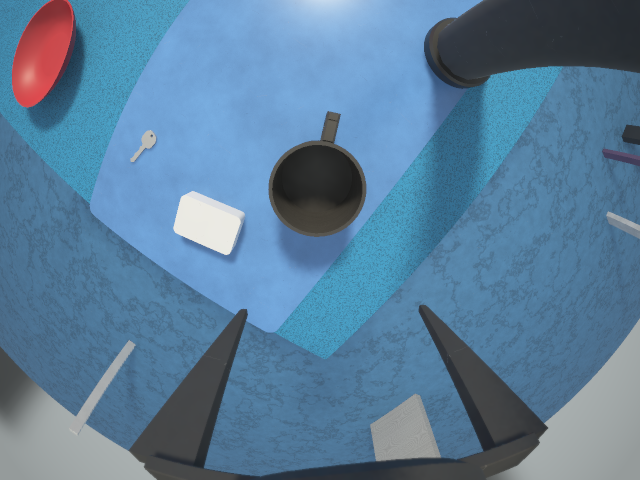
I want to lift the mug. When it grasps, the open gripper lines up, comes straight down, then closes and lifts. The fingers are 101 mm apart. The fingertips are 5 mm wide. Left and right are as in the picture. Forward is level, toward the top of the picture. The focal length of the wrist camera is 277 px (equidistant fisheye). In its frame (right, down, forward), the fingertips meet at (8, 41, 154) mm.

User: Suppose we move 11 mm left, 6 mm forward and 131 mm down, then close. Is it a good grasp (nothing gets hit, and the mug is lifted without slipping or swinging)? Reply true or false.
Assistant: false

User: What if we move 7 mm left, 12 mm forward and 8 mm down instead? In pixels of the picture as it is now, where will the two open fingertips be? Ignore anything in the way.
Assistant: (235, 287) and (406, 284)

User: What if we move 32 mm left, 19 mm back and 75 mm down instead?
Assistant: (233, 277) and (351, 277)

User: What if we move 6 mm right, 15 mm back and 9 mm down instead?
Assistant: (262, 322) and (418, 318)

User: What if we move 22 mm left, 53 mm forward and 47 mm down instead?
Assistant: (223, 203) and (374, 200)
